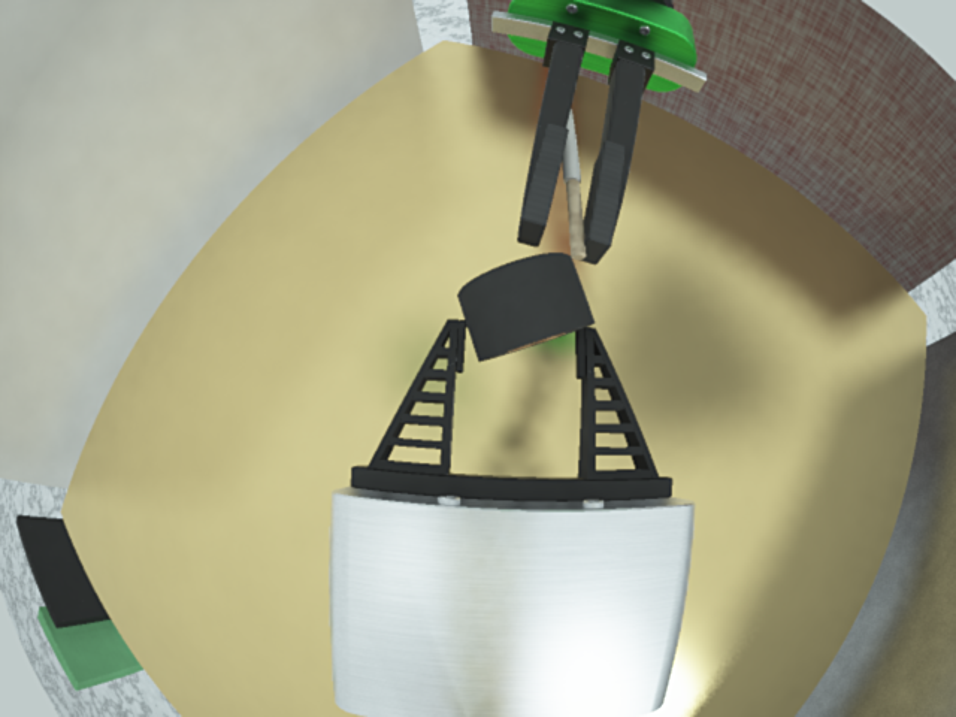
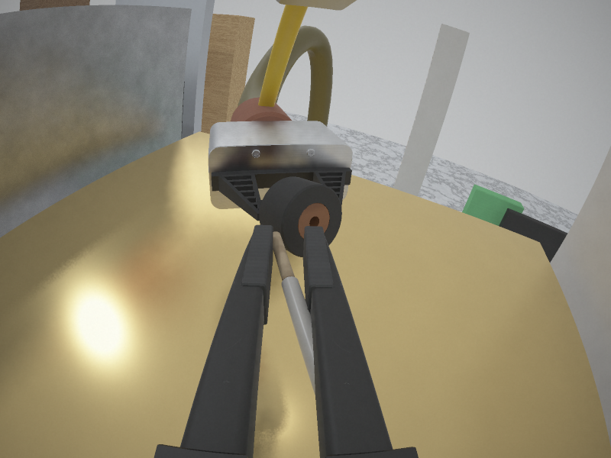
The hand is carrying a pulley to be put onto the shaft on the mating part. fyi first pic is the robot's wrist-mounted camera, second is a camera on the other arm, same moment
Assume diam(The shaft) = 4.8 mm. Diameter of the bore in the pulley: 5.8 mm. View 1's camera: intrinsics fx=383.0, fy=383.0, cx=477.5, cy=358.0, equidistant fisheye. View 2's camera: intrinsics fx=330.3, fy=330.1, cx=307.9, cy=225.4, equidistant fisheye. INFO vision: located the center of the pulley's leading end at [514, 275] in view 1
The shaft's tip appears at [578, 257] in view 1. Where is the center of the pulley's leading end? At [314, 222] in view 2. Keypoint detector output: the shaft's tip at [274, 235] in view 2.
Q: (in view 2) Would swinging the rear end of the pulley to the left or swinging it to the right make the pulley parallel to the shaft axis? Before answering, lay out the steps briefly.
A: Leading end at [314, 222]
20 mm back along its center line: [290, 211]
If it were straight, that would be at [304, 202]
The difference has a component of 15.8 px to the left
At about 1.95 px/mm, that's 15.8 / 1.95 = 8.1 mm
Its rear end leans asin(8.1 / 20) = 24° that way, so its leading end points to the right
Answer: Right

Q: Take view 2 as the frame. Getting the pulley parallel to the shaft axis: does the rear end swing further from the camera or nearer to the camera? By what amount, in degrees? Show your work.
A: Leading end at [314, 222]
20 mm back along its center line: [290, 211]
If it were straight, that would be at [304, 202]
The difference has a component of 1.3 px further from the camera
At about 1.66 px/mm, that's 1.3 / 1.66 = 0.8 mm
Its rear end leans asin(0.8 / 20) = 2° that way, so its leading end points nearer to the camera
Answer: Nearer, 2°

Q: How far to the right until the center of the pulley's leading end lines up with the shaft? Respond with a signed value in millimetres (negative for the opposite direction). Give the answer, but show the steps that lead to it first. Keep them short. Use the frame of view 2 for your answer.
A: Leading end at [314, 222], shaft at [274, 235]
Gap along the axis ≈ 8.2 mm
Pushed straight on, it lands at [319, 231]
Its miss has a component of 42.6 px to the right
Scale that way ≈ 2.29 px/mm
Offset = 42.6 / 2.29 = 18.6 mm
Answer: -18.6

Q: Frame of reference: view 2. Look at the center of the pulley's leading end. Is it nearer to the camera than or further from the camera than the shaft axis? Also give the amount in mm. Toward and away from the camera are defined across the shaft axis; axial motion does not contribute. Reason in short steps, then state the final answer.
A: View 2: leading end at [314, 222], shaft at [274, 235]
View 1: leading end at [514, 275], shaft at [578, 257]
Let g be the gap along the axis, d the offset away from view 2's camera, and s the offset to the right in view 2
s ≈ 18.6 mm
In view 2 it looks 0.4 mm out along the axis: 0.57 g - 0.82 d + 0.09 s = 0.4
In view 1 it looks 4.4 mm out along the axis: 0.87 g + 0.39 d - 0.3 s = 4.4
Solving: g = 8.2 mm, d = 7.3 mm
Answer: Further, 7.3 mm

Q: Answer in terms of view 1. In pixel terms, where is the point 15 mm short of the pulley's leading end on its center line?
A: [530, 323]

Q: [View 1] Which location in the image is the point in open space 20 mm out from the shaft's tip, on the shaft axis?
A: [581, 317]

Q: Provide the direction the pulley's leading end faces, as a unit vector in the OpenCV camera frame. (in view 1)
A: [-0.31, -0.95, 0.04]

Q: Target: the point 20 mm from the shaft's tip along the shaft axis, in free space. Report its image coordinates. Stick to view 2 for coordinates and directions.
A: [267, 212]

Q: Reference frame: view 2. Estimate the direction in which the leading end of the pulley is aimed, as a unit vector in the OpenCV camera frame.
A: [0.59, 0.29, -0.75]

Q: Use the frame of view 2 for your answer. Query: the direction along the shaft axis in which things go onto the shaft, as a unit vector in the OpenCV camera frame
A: [0.25, 0.52, -0.82]

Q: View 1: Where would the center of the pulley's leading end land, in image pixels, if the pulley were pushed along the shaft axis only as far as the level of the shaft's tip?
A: [514, 252]
